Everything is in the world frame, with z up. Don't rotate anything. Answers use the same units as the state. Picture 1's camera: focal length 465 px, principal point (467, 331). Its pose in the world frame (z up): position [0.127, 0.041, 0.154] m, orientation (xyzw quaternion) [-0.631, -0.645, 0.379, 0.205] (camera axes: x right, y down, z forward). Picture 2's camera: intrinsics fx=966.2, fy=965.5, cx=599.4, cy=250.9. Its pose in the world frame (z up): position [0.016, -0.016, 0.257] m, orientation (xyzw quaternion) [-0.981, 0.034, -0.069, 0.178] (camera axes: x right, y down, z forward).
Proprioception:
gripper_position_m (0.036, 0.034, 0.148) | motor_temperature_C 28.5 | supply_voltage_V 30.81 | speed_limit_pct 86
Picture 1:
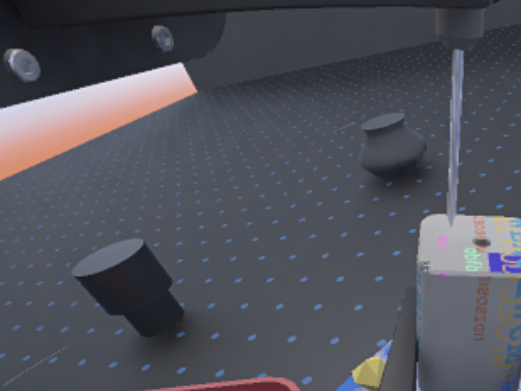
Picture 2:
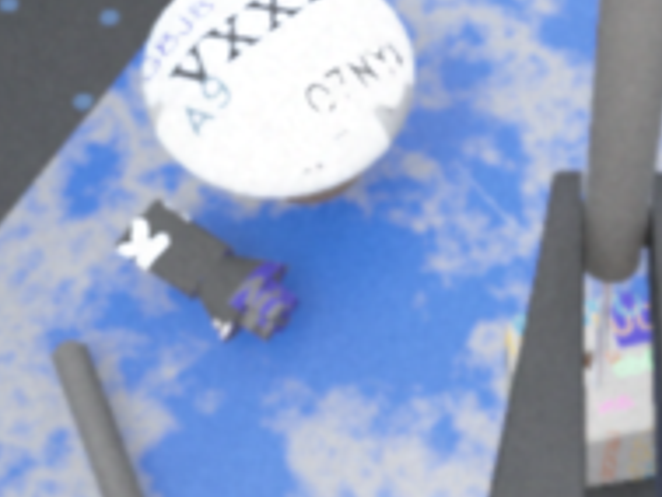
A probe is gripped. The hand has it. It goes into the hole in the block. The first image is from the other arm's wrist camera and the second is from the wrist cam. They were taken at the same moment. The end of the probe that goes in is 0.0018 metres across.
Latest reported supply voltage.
30.81 V

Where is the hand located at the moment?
(0.036, 0.034, 0.148)

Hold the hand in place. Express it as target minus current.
(0.000, 0.000, 0.000)
